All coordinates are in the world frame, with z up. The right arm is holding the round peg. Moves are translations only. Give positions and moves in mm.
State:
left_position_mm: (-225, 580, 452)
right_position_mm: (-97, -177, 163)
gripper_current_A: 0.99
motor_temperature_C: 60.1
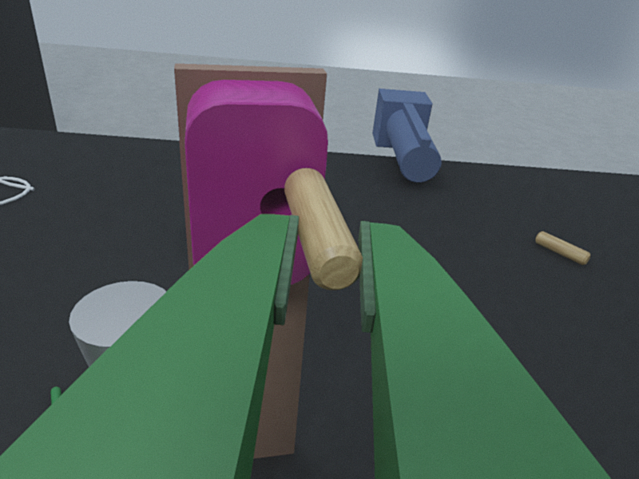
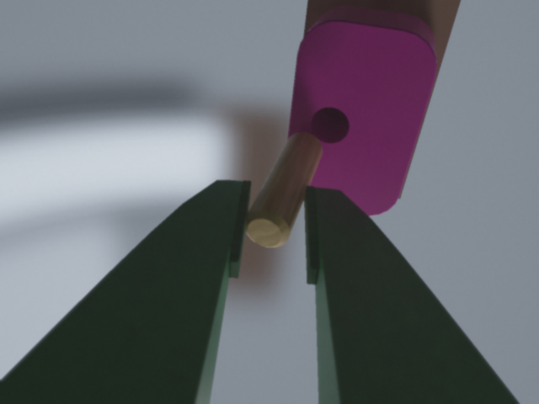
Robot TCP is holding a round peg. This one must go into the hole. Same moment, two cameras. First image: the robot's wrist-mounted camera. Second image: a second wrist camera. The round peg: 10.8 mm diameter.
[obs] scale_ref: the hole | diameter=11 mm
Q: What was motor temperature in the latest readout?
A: 60.1 C
